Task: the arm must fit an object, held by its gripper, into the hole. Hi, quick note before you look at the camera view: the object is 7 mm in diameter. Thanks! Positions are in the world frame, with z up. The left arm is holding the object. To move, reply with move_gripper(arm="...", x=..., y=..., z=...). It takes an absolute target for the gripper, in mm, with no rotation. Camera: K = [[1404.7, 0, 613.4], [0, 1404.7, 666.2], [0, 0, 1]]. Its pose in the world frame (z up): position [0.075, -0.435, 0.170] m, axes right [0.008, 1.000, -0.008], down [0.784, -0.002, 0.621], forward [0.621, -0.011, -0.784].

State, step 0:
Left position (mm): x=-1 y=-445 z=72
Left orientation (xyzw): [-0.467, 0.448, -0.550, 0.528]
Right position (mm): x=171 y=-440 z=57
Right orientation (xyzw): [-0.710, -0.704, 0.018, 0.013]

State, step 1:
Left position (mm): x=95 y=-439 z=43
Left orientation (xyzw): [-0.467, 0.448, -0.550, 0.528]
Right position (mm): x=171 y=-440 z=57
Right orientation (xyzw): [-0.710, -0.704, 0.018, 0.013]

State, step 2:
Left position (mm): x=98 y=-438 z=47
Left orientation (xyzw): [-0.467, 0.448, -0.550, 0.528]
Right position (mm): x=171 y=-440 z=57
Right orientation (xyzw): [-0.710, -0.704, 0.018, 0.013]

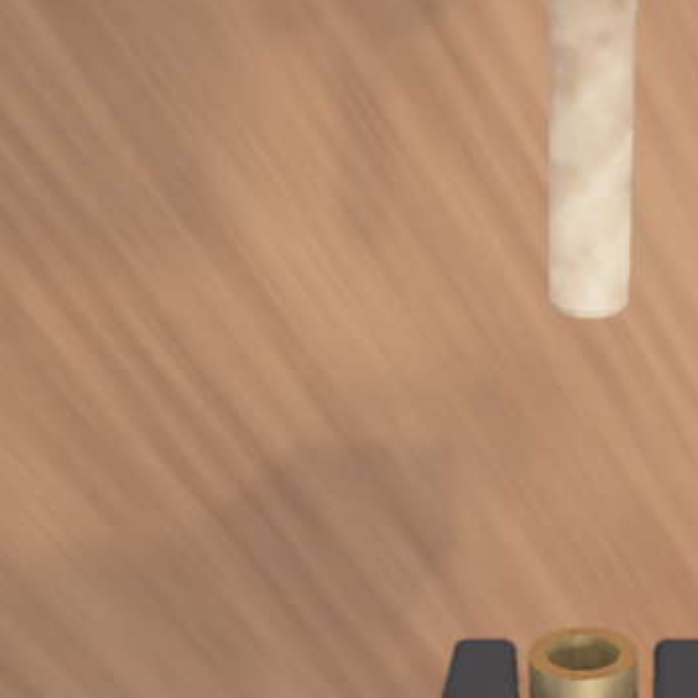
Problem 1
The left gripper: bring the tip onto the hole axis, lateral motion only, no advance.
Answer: move_gripper(arm="left", x=98, y=-439, z=50)

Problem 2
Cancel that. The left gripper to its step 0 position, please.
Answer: move_gripper(arm="left", x=-1, y=-445, z=72)
